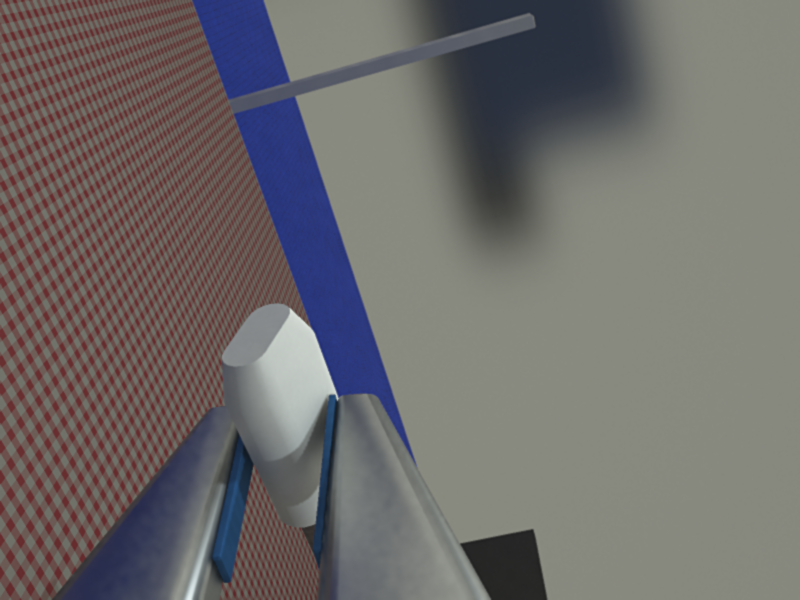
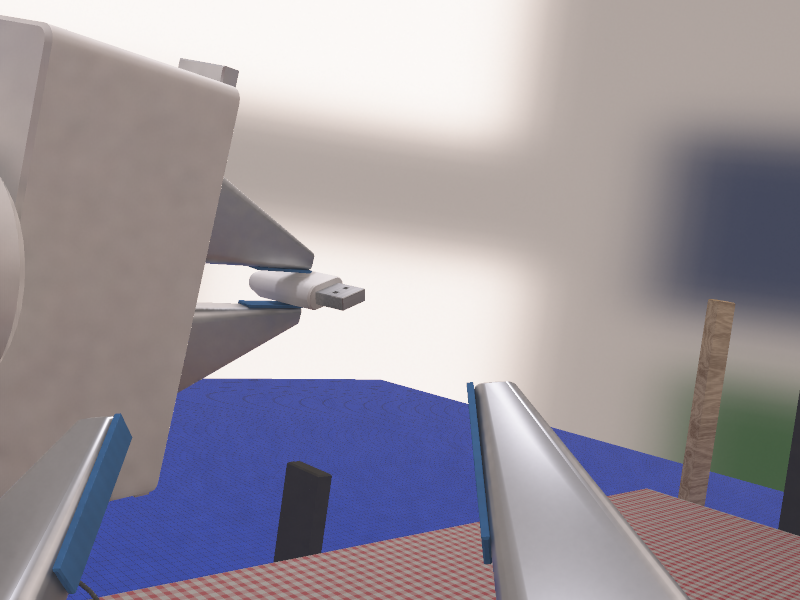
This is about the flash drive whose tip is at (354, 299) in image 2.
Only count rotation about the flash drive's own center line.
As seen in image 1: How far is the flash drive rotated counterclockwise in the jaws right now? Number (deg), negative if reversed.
-17.8
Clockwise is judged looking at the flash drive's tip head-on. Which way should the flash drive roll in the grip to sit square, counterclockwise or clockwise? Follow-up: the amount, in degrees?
Clockwise, 17.8°
